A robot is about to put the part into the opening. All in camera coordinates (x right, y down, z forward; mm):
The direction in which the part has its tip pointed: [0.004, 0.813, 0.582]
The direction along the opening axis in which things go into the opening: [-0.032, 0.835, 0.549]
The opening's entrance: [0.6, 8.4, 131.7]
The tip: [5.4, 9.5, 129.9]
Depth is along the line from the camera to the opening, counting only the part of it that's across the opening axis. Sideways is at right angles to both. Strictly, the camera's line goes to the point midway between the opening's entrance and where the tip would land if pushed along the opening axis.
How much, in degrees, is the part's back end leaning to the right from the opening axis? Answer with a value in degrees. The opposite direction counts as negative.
-2
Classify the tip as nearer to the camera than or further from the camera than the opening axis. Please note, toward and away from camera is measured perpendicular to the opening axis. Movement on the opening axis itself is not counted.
Nearer
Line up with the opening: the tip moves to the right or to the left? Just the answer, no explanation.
Left
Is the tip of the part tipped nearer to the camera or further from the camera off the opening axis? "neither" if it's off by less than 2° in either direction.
Further
